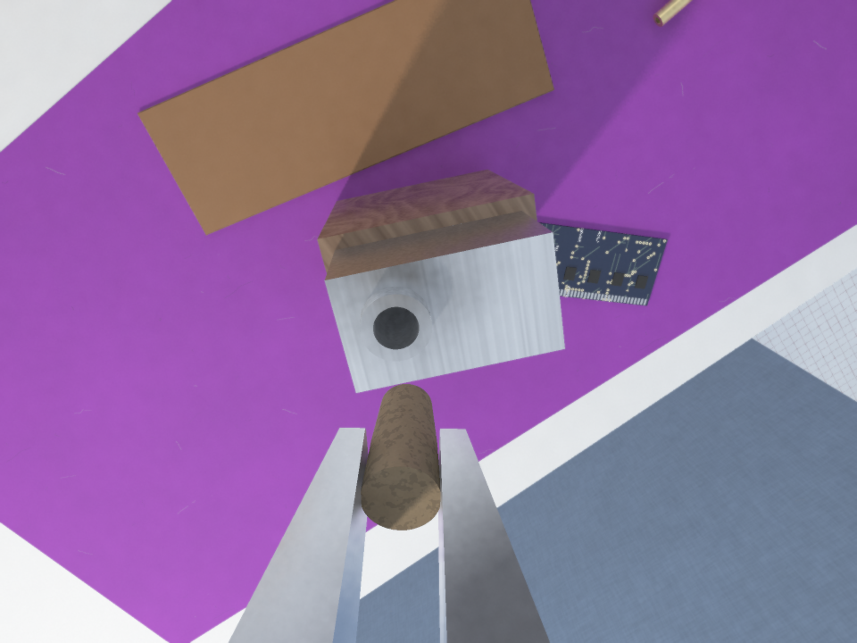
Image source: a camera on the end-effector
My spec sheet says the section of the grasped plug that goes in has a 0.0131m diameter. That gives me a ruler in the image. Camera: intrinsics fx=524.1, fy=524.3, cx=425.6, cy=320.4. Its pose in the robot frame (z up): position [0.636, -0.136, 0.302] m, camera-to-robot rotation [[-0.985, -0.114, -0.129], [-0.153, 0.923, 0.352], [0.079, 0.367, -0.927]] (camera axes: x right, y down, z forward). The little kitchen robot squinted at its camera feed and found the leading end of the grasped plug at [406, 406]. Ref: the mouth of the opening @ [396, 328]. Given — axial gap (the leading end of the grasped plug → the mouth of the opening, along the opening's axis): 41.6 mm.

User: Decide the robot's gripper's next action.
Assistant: Tilt the grasped plug's back end 5° right, pivoting on its leading end. Shift the grasped plug 1.1 mm left and 1.5 mm towards the camera. Then push it straight in.
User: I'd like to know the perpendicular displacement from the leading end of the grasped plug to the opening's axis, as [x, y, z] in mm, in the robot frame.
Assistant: [1.4, -1.3, 0.0]
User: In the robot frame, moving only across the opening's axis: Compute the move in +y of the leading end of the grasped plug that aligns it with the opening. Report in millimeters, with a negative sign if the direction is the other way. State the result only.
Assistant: -1.3
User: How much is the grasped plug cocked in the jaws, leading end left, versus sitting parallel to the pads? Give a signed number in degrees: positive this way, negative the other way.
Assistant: 0
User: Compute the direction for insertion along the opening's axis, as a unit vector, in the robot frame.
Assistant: [0.00, 0.00, -1.00]
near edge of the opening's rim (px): [394, 306]
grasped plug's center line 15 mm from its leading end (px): [403, 447]
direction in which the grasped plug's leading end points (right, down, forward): [0.00, -0.39, 0.92]
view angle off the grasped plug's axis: 33°
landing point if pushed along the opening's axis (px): [400, 333]
